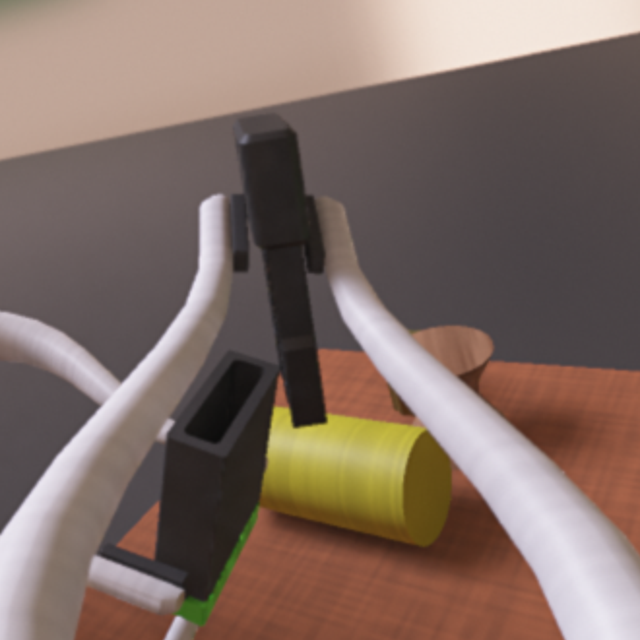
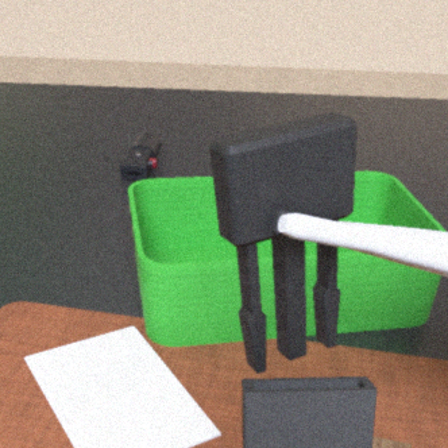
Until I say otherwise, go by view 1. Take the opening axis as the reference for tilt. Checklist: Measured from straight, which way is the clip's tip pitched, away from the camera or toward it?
The tip is pitched 10° toward the camera.

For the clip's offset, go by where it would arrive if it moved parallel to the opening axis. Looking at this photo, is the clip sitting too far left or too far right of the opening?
It's sitting too far right.

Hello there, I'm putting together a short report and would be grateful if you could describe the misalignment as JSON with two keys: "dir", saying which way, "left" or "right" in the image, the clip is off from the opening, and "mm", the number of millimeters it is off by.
{"dir": "right", "mm": 12}

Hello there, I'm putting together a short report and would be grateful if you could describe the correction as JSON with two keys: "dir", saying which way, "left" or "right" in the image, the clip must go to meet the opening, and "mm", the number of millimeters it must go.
{"dir": "left", "mm": 12}

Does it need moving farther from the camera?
Yes.

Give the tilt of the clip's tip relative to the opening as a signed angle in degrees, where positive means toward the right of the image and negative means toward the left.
+16°

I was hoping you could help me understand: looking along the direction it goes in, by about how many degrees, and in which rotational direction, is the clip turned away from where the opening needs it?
23° counterclockwise
